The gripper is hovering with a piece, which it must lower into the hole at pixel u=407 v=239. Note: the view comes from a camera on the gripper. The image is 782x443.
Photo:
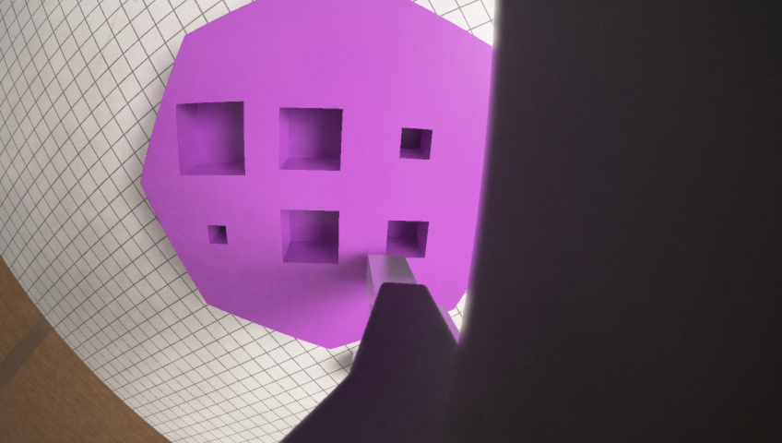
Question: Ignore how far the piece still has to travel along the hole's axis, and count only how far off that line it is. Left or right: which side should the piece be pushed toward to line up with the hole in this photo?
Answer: right
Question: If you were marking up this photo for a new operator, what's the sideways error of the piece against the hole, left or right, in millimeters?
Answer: Left, 9.4 mm
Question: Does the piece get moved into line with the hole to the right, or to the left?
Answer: right
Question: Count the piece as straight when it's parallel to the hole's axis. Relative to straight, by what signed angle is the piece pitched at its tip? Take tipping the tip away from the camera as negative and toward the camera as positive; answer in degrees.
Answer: -8°
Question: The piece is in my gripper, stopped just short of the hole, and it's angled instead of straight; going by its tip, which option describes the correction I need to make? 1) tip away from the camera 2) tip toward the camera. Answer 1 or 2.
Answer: 2
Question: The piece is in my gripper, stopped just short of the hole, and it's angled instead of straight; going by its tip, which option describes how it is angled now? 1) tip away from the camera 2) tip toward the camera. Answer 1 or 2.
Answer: 1
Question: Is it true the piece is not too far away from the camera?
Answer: No
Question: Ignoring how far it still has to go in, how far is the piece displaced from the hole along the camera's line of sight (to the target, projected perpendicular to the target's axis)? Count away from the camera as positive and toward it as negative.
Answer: +6.8 mm
